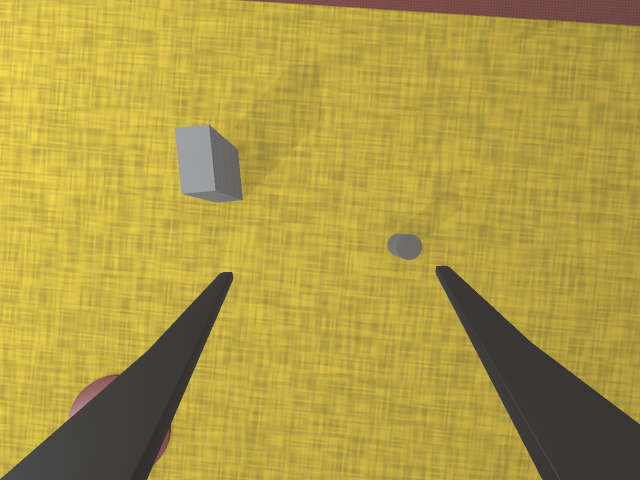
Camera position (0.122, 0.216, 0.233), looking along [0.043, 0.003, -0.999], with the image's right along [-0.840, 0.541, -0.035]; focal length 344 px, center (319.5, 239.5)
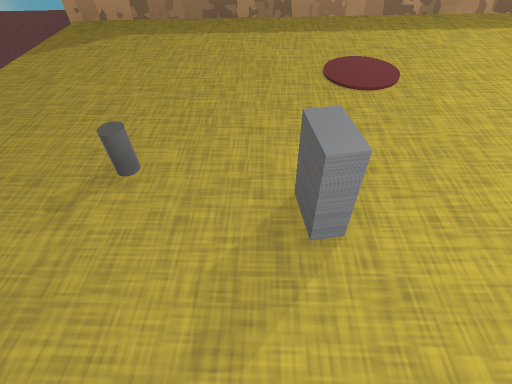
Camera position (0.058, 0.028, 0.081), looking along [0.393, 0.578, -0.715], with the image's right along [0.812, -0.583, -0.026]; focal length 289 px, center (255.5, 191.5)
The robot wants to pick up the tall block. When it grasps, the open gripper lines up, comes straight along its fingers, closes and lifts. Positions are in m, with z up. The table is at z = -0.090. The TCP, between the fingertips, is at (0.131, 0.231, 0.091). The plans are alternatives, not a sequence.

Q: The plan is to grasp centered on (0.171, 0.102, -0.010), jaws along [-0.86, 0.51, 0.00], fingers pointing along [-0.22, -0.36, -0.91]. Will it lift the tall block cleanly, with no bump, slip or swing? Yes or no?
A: No

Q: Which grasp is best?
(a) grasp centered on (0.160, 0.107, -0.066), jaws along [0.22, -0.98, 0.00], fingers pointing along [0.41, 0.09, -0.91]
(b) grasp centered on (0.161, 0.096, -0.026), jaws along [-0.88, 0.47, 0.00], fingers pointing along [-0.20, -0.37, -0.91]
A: (b)

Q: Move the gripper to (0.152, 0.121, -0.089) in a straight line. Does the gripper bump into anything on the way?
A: Yes

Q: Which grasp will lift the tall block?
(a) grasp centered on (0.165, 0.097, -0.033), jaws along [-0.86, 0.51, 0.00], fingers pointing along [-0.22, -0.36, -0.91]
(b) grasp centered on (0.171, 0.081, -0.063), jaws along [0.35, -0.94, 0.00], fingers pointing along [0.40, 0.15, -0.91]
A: (a)

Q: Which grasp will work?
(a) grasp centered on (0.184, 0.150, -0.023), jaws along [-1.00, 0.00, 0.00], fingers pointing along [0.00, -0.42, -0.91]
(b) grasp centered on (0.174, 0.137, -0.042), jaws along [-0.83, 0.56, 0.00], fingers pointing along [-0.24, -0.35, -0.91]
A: (b)

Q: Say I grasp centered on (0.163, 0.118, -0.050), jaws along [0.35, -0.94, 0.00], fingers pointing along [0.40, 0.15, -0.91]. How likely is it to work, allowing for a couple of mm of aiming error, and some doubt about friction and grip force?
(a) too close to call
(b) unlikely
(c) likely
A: a

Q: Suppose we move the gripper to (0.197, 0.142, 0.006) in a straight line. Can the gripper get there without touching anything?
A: Yes

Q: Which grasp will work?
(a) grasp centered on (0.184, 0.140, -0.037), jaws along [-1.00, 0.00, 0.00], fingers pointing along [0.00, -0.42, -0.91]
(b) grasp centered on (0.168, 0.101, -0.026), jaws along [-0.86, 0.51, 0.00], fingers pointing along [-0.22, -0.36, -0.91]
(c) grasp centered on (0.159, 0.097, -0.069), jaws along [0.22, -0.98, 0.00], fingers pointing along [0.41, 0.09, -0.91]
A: (b)

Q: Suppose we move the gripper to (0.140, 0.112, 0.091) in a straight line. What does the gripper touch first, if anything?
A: Nothing

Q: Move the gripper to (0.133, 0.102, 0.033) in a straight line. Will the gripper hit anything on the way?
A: No.
